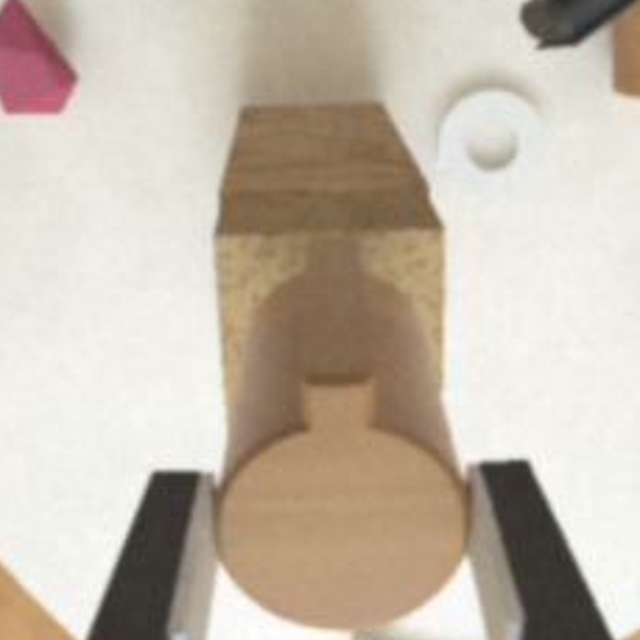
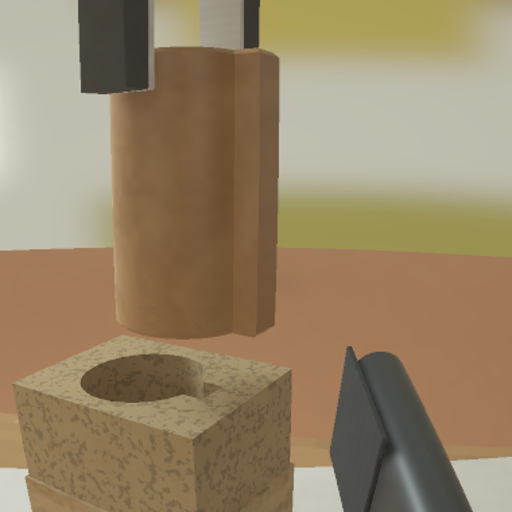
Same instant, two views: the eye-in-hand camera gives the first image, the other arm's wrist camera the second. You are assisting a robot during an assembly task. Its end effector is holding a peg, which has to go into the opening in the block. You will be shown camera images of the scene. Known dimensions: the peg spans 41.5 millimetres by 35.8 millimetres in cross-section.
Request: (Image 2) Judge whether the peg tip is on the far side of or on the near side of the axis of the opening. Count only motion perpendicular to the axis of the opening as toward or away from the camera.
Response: Near side

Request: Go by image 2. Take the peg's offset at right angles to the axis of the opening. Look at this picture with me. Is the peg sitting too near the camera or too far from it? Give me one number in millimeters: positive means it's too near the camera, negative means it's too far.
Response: +9 mm

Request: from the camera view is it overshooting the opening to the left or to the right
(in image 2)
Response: to the right

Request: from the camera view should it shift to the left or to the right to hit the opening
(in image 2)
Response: to the left

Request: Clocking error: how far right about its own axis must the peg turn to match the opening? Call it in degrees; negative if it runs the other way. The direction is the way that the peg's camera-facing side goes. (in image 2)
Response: 0

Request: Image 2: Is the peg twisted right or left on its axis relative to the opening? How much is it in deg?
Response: 0 deg

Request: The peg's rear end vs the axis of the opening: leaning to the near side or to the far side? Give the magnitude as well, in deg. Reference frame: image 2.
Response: 1 deg to the far side

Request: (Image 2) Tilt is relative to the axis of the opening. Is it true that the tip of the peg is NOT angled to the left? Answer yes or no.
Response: no
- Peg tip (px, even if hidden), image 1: (336, 350)
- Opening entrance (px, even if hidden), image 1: (338, 380)
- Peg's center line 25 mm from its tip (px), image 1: (337, 405)
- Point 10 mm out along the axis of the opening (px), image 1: (340, 400)
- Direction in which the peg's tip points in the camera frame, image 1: [-0.02, -0.29, 0.96]
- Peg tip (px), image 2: (185, 319)
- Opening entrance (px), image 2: (143, 376)
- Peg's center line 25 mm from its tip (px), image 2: (184, 223)
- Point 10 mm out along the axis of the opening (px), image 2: (140, 342)
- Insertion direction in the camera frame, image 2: [0.04, 0.93, 0.36]
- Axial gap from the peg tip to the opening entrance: 19 mm
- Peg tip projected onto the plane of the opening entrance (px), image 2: (188, 385)
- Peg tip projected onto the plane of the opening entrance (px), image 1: (332, 316)
